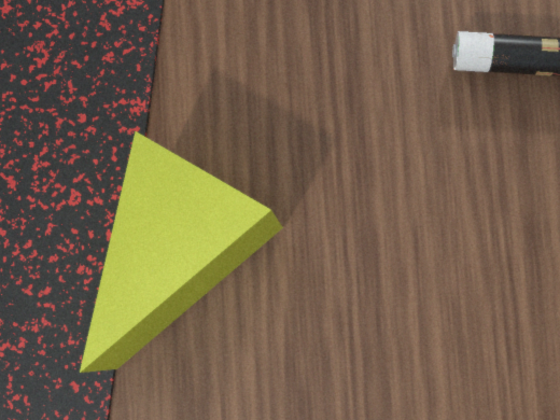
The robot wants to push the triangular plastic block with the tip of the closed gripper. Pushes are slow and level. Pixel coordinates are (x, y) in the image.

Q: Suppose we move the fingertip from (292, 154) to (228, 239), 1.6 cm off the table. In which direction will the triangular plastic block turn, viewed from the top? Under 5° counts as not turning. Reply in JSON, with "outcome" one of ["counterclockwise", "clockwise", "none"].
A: {"outcome": "clockwise"}

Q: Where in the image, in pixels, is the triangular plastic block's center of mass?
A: (176, 244)

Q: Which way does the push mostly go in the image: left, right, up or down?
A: down
